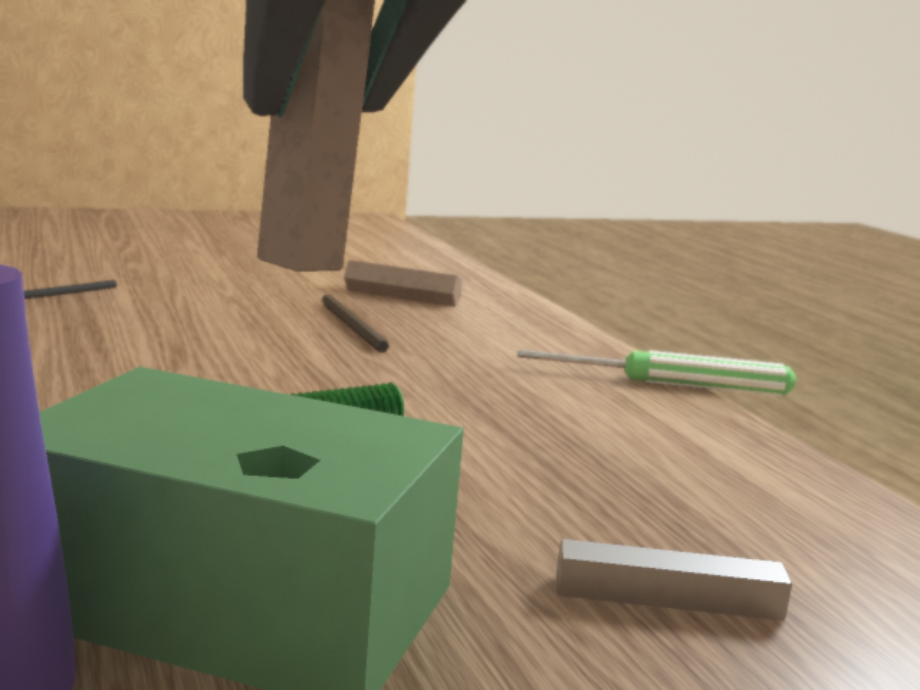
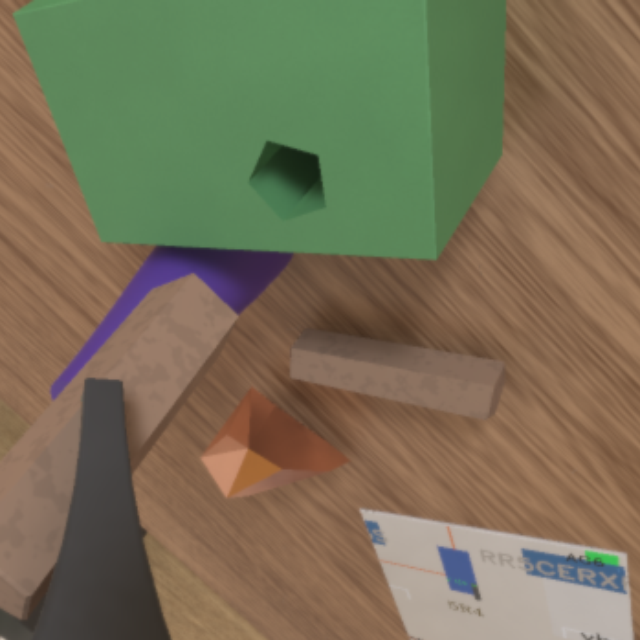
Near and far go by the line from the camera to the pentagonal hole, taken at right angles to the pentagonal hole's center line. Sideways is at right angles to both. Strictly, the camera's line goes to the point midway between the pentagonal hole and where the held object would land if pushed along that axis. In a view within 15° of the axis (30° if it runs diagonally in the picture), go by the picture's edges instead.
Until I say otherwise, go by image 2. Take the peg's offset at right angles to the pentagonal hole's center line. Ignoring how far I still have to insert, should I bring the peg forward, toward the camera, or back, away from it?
I should bring it back.
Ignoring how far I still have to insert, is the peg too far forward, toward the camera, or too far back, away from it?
It's too far forward.
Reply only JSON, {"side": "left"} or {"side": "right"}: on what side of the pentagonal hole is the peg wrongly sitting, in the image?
{"side": "right"}
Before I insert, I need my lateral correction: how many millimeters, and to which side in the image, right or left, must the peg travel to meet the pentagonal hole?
3.3 mm, left
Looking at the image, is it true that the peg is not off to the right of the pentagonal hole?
No
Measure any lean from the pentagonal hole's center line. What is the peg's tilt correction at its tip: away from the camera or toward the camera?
The tip needs 3° toward the camera.
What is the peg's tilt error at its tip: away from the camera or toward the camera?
The tip is off by 3° away from the camera.
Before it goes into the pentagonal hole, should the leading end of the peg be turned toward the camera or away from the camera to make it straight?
toward
